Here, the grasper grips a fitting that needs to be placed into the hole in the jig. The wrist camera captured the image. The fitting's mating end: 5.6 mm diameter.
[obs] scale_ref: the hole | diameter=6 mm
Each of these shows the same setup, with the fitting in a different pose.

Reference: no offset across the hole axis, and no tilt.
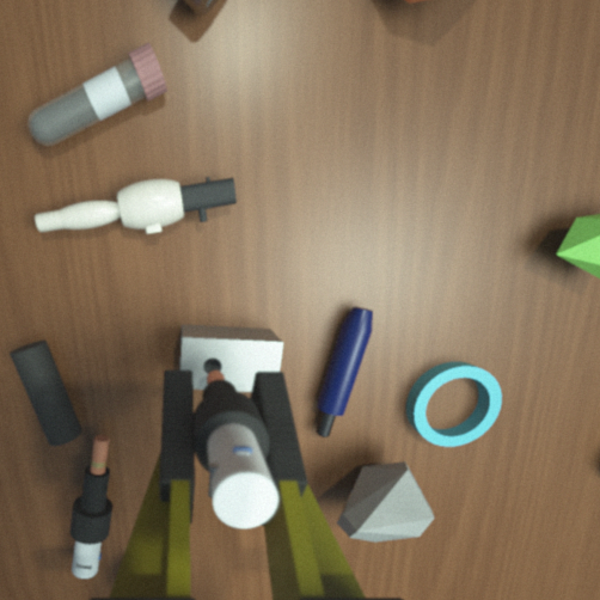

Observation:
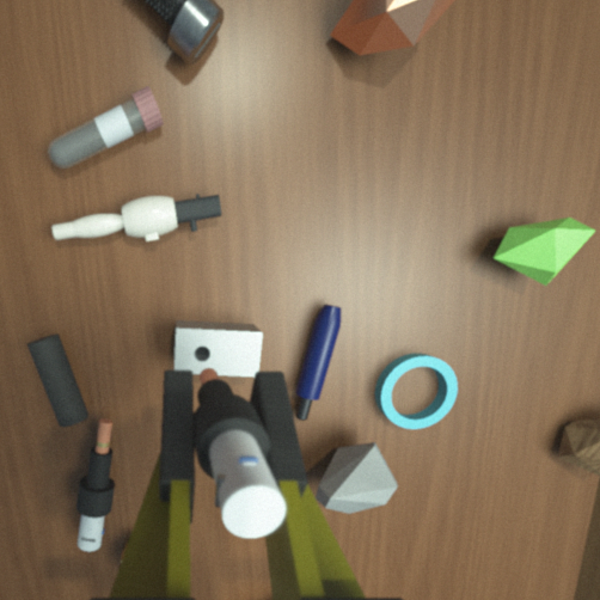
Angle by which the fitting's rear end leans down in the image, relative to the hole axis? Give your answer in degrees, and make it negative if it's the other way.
6

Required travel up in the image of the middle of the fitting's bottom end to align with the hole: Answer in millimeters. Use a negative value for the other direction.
-1.5
